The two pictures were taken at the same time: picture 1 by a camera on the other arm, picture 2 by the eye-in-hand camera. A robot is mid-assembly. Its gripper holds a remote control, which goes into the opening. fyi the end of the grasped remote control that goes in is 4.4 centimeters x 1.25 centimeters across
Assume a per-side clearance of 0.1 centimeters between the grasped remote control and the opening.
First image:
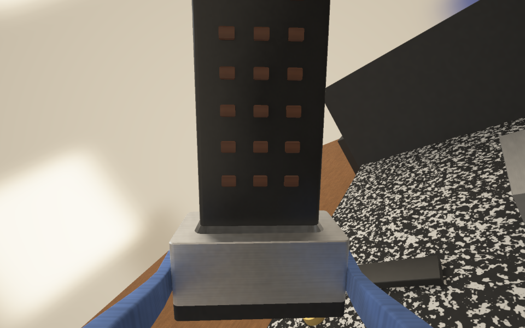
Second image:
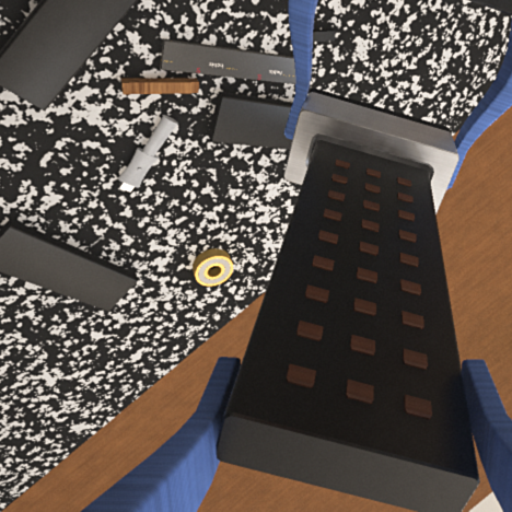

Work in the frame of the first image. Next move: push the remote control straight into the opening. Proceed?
Yes. It's lined up and straight, so slide it straight in.
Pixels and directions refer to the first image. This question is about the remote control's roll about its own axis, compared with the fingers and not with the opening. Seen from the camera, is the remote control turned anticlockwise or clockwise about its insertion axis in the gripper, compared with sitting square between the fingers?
Clockwise
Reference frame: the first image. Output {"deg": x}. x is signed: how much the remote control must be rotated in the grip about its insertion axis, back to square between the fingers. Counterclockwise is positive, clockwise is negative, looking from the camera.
{"deg": 16}
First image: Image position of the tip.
(259, 219)
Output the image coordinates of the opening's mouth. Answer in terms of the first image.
(259, 224)
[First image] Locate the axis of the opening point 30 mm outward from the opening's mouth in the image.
(259, 147)
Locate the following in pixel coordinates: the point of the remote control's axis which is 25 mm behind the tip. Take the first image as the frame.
(259, 155)
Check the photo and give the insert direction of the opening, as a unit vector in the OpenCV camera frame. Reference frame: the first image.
[0.00, 0.98, 0.19]
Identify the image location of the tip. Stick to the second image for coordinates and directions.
(369, 169)
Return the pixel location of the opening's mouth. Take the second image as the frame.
(369, 167)
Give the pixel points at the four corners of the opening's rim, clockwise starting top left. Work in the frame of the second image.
(315, 133), (433, 167), (420, 200), (306, 167)
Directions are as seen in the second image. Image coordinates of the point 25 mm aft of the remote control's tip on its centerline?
(367, 199)
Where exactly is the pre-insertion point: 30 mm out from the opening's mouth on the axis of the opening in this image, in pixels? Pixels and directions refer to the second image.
(367, 204)
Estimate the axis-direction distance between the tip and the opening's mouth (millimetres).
1.9
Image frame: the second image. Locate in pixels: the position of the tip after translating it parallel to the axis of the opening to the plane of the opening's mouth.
(369, 167)
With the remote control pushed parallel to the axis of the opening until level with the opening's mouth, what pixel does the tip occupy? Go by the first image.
(259, 224)
